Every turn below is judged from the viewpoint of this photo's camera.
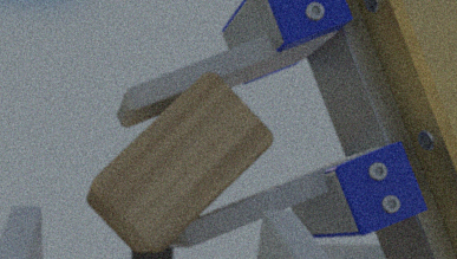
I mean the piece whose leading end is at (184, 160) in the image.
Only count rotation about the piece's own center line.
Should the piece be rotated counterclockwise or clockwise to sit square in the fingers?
clockwise
